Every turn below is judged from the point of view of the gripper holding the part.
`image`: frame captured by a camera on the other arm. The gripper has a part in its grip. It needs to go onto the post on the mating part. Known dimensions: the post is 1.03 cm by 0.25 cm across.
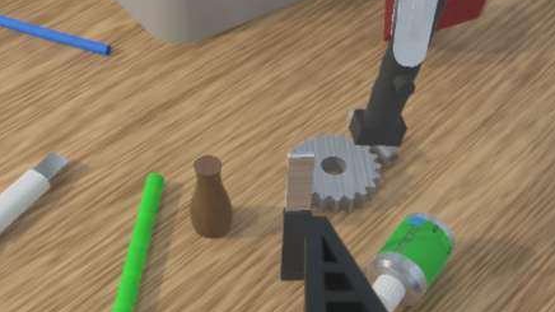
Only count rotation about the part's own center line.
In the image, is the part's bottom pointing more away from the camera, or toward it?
Away

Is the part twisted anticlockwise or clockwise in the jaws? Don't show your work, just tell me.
Anticlockwise

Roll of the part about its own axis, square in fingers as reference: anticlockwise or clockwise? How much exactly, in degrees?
Anticlockwise, 20°
